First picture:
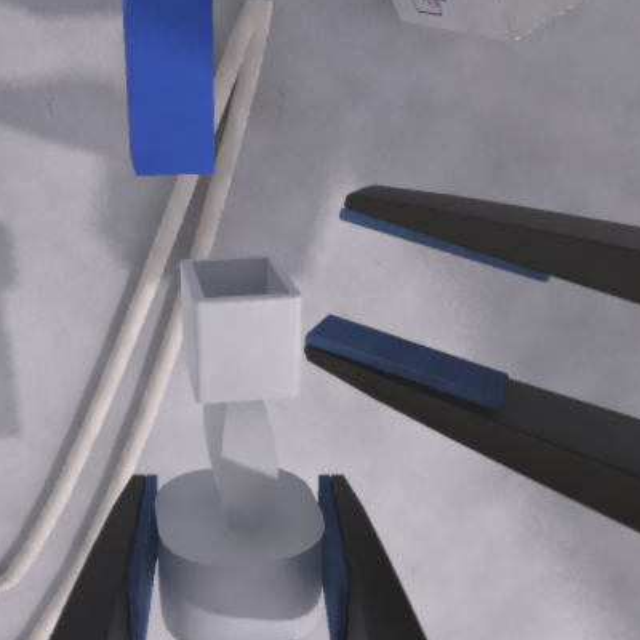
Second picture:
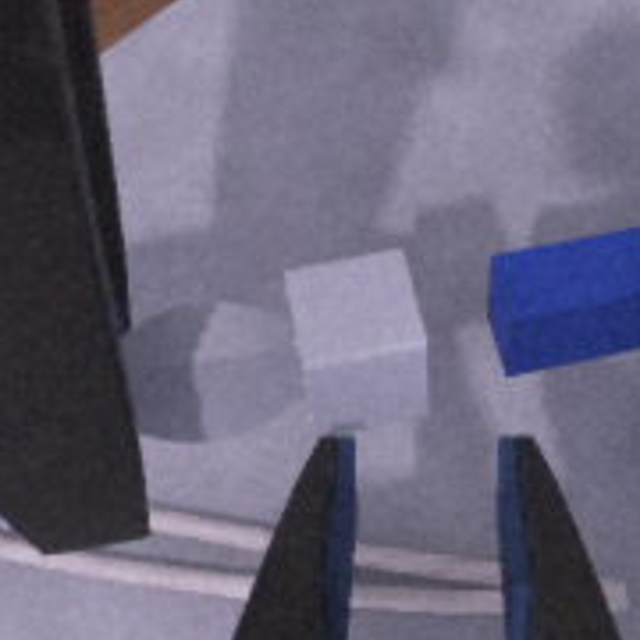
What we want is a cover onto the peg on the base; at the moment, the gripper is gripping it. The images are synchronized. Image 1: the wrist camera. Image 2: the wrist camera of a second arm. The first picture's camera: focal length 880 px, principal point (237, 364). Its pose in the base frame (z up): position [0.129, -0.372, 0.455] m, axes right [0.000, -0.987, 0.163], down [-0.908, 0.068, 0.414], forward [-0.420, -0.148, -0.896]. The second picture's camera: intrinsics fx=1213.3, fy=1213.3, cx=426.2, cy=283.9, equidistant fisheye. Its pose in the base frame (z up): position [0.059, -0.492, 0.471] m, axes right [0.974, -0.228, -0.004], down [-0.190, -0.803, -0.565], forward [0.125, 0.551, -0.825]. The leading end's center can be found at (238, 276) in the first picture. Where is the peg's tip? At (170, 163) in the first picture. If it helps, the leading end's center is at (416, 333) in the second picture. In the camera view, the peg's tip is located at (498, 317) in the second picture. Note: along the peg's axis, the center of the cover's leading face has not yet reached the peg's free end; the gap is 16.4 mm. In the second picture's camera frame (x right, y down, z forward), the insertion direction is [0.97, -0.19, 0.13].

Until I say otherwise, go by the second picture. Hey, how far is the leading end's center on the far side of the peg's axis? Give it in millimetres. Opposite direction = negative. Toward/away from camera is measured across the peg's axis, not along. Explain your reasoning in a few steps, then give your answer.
The second picture: leading end at (416, 333), peg at (498, 317)
The first picture: leading end at (238, 276), peg at (170, 163)
Let g be the gap along the axis, d the offset away from the second picture's camera, and s the offset downward in the second picture
s ≈ -0.1 mm
In the second picture it looks 12.9 mm out along the axis: 0.98 g + 0.18 d = 12.9
In the first picture it looks 11.0 mm across the axis (right is positive): -0.6 d + 0.8 s = 11.0
Solving: g = 16.6 mm, d = -18.5 mm
So: -18.5

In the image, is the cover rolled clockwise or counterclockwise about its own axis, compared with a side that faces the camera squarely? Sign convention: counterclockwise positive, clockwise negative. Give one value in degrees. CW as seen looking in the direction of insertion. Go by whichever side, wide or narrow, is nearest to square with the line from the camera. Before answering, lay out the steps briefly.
Across its leading end, its midline runs from (403, 286) to (429, 383)
Square to the camera, that would run from (404, 276) to (427, 390)
So it's rolled about 32° counterclockwise
So: 32

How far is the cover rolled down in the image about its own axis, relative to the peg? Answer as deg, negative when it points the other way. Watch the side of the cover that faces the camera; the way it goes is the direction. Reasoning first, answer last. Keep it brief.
Across its leading end, its midline runs from (403, 286) to (429, 383)
Matched to the peg, that would run from (403, 286) to (429, 383)
So it's rolled about 0°
So: 0

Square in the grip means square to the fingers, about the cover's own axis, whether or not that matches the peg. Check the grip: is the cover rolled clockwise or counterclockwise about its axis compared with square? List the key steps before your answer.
Across its leading end, its midline runs from (403, 286) to (429, 383)
Square in the fingers, that would run from (403, 292) to (429, 377)
So it's rolled about 9° clockwise
So: Clockwise
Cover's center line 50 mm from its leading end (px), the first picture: (238, 518)
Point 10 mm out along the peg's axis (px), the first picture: (172, 218)
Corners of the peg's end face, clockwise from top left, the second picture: (490, 255), (511, 321), (506, 377), (486, 314)
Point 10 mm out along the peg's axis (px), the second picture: (441, 329)
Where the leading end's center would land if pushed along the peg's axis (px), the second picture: (519, 313)
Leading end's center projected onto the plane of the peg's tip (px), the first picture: (238, 181)
